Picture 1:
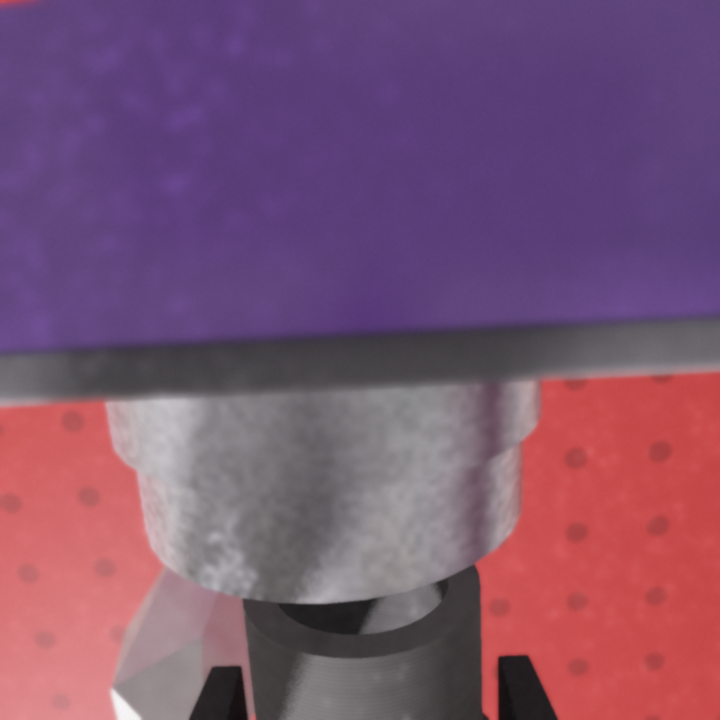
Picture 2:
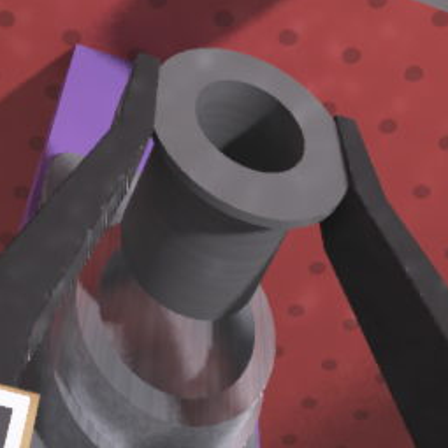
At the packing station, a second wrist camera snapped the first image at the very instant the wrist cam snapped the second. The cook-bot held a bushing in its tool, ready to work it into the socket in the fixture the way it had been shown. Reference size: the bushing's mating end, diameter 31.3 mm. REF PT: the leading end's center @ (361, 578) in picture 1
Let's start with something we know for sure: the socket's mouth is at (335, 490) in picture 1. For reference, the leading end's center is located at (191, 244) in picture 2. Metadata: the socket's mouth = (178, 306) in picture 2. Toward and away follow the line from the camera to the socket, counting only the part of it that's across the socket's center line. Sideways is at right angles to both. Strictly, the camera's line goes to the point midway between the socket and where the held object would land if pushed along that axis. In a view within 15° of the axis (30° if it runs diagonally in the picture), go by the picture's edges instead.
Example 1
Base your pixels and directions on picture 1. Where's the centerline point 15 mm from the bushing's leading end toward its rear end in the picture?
(367, 675)
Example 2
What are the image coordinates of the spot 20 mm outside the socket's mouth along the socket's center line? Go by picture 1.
(345, 630)
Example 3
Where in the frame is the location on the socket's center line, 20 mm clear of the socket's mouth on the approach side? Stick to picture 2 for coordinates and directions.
(211, 238)
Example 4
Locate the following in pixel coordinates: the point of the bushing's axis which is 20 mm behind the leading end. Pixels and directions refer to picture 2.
(224, 175)
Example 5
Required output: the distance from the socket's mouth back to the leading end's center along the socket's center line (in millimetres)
14.2
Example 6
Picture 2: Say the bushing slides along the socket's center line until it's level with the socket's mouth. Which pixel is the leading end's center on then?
(168, 291)
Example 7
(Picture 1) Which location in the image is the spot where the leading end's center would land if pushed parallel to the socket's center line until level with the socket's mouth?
(354, 480)
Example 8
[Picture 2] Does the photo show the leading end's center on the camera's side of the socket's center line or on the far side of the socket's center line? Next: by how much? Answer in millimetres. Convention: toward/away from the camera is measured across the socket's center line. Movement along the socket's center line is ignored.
1.7 mm to the far side
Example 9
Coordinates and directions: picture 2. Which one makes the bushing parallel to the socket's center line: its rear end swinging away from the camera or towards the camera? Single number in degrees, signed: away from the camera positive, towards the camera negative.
1
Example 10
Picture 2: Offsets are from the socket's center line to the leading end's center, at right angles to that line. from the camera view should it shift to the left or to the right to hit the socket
to the right
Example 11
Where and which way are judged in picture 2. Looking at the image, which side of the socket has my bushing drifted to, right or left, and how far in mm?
Left, 3.1 mm
